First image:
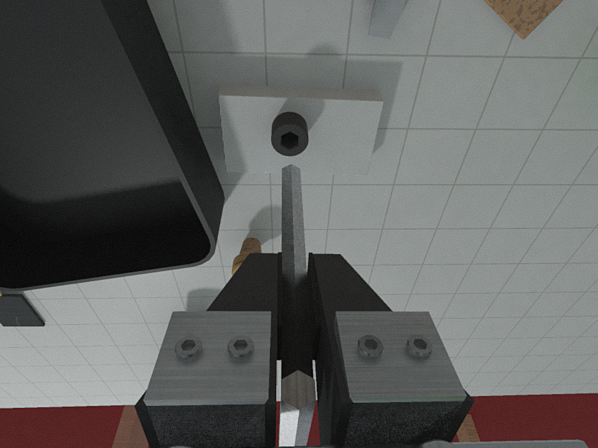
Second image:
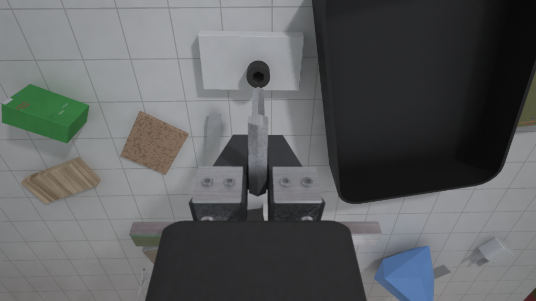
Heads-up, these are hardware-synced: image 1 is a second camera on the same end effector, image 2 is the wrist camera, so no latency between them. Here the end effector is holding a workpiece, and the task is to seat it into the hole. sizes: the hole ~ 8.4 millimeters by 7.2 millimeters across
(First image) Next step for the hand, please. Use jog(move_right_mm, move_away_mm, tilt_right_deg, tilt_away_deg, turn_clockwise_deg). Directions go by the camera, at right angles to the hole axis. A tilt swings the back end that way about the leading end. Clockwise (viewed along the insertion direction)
jog(0.0, 0.0, 0, 0, 0)
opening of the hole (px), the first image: x=289, y=140
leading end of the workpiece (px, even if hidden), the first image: x=290, y=172
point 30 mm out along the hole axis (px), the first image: x=291, y=182
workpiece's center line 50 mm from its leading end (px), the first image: x=293, y=275
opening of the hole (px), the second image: x=258, y=77
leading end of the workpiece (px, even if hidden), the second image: x=258, y=92
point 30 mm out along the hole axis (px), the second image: x=258, y=97
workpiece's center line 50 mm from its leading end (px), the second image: x=257, y=136
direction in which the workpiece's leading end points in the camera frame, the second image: [-0.02, -0.59, 0.81]
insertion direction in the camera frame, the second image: [-0.02, -0.59, 0.81]
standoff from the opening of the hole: 23 mm
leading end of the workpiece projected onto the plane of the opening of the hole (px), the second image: x=258, y=77
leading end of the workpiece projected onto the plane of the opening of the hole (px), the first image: x=289, y=140
